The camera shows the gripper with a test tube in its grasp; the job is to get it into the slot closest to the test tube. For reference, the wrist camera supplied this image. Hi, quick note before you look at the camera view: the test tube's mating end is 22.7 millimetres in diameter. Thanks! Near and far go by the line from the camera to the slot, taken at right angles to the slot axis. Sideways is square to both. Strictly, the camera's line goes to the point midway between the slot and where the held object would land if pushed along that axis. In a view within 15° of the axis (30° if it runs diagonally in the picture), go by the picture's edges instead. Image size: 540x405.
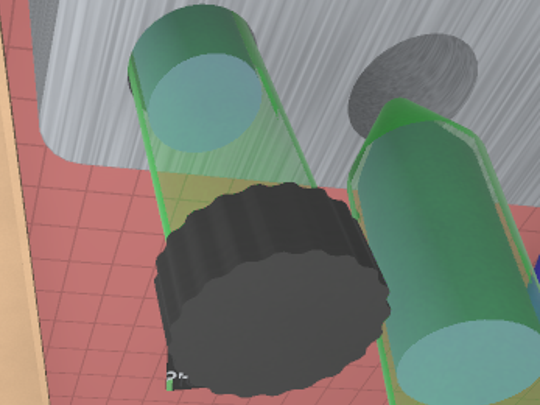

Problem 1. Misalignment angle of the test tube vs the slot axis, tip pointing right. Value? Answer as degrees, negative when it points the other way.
7
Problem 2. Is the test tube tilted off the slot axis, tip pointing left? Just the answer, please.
no
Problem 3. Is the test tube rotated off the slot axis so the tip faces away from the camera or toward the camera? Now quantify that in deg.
away, 7°
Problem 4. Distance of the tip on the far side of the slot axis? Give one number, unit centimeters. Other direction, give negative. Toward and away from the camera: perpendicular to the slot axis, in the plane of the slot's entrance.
0.14
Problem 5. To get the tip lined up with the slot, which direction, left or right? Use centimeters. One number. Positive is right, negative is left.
0.38
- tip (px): (396, 110)
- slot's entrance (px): (411, 92)
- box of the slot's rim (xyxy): [348, 33, 477, 144]
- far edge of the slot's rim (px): (434, 131)
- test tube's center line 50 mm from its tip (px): (450, 297)
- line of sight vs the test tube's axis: 36°
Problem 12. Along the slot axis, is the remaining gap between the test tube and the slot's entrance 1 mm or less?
yes
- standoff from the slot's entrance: 0.06 cm
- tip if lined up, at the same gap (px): (413, 94)
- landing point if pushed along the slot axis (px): (395, 108)
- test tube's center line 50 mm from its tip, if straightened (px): (508, 299)
